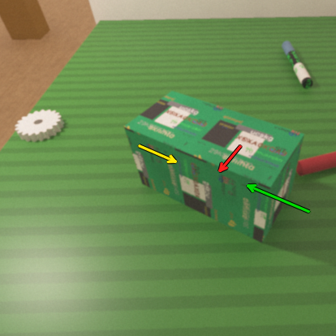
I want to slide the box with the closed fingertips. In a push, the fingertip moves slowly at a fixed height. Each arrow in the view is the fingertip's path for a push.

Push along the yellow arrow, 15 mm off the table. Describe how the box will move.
It slides along with almost no turn.
